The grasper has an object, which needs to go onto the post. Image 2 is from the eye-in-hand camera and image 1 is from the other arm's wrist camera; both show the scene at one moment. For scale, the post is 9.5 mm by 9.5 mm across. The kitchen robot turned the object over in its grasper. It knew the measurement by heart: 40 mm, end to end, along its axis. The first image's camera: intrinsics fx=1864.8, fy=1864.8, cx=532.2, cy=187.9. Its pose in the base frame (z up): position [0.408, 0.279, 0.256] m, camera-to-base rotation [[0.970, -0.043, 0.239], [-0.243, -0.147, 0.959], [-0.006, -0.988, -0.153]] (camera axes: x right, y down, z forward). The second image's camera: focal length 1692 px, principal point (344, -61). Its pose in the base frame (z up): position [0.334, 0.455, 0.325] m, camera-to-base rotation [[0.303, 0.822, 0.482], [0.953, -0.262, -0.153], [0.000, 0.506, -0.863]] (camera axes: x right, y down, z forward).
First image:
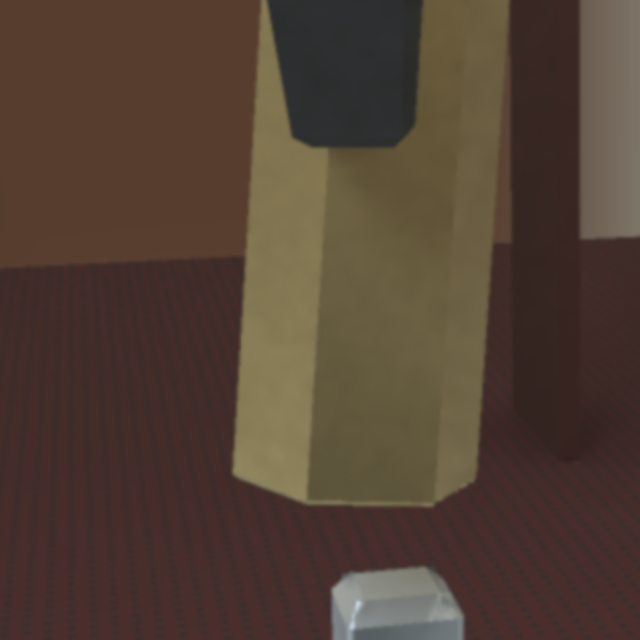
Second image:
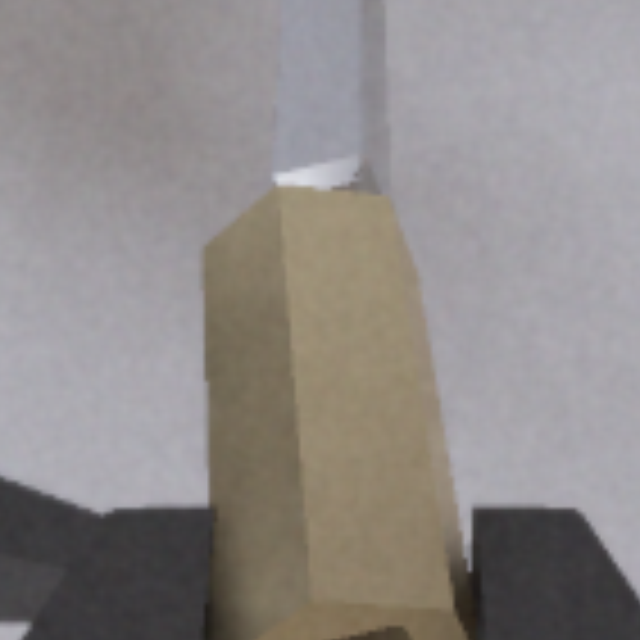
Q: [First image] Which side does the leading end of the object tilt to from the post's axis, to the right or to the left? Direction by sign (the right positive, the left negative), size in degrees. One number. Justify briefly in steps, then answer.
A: Leading end at (356, 479)
20 mm back along its center line: (372, 232)
If it were straight, that would be at (350, 234)
The difference has a component of 21.1 px to the right
At about 12.69 px/mm, that's 21.1 / 12.69 = 1.7 mm
Its rear end leans asin(1.7 / 20) = 5° that way, so its leading end points to the left
Answer: -5

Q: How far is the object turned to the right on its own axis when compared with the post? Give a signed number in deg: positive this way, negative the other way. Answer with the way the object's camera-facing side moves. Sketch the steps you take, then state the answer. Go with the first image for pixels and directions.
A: Across its leading end, its midline runs from (240, 477) to (468, 481)
Matched to the post, that would run from (240, 478) to (467, 480)
So it's rolled about 1° to the left
Answer: -1

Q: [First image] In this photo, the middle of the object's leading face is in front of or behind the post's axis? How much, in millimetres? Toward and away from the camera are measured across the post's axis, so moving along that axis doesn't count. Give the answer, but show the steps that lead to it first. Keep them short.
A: The first image: leading end at (356, 479), post at (396, 583)
The second image: leading end at (311, 257), post at (332, 214)
Let g be the gap along the axis, d the offset away from the first image's camera, and s the offset to the right in the first image
s ≈ -3.1 mm
In the first image it looks 8.3 mm out along the axis: 0.94 g + 0.35 d = 8.3
In the second image it looks -1.8 mm across the axis (right is positive): 0.99 d + 0.16 s = -1.8
Solving: g = 9.3 mm, d = -1.3 mm
Answer: 1.3 mm in front

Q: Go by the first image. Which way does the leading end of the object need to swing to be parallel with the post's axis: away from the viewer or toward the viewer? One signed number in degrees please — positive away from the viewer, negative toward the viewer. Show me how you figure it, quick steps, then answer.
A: Leading end at (356, 479)
20 mm back along its center line: (372, 232)
If it were straight, that would be at (350, 234)
The difference has a component of 3.3 px away from the viewer
At about 2.21 px/mm, that's 3.3 / 2.21 = 1.5 mm
Its rear end leans asin(1.5 / 20) = 4° that way, so its leading end points toward the viewer
Answer: 4
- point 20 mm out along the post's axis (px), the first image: (391, 345)
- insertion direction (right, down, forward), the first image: [0.01, 0.99, 0.15]
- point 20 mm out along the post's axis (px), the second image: (331, 368)
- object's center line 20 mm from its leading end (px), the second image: (329, 440)
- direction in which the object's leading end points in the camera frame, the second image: [-0.09, -0.56, 0.82]
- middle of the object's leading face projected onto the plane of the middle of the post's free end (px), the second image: (312, 190)
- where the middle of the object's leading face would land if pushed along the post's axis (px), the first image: (358, 590)

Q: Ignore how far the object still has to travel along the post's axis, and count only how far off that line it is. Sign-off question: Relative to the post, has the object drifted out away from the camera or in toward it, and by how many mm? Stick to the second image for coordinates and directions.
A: In toward the camera, 2.8 mm

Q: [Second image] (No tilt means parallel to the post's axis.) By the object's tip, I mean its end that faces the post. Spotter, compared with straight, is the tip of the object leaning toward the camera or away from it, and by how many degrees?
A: Toward the camera, 4°
